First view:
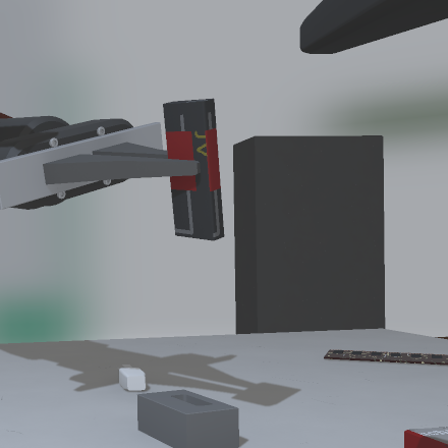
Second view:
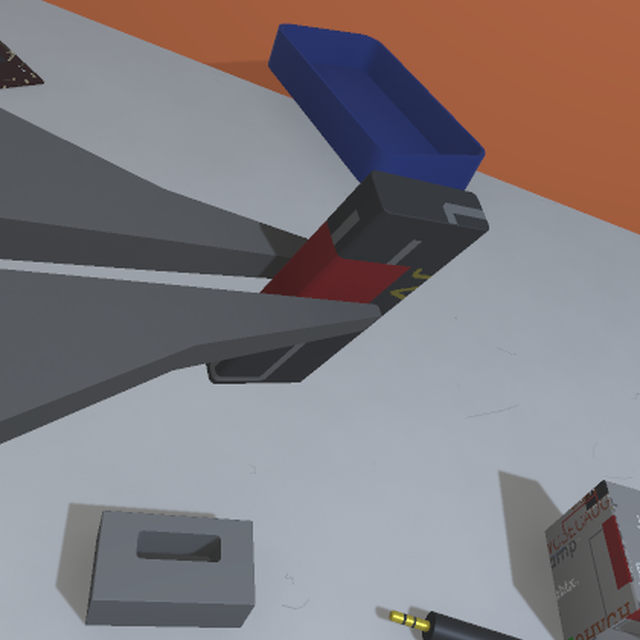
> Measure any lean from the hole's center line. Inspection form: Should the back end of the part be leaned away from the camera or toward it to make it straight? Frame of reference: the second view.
The back end should be leaned 8° away from the camera.
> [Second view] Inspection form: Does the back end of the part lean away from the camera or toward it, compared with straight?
The back end leans 8° toward the camera.
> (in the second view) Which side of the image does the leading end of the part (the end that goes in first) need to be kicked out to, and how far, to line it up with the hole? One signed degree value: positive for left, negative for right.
-15°
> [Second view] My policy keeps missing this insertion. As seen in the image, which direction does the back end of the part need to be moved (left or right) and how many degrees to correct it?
Left, 15 degrees
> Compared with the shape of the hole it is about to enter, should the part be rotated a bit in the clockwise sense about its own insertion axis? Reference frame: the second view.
Yes
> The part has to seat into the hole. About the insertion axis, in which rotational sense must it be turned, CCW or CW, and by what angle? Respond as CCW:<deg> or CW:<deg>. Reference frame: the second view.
CW:17
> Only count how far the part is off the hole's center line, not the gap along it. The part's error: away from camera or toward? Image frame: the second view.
Away from the camera.
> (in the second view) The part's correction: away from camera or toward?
Toward the camera.
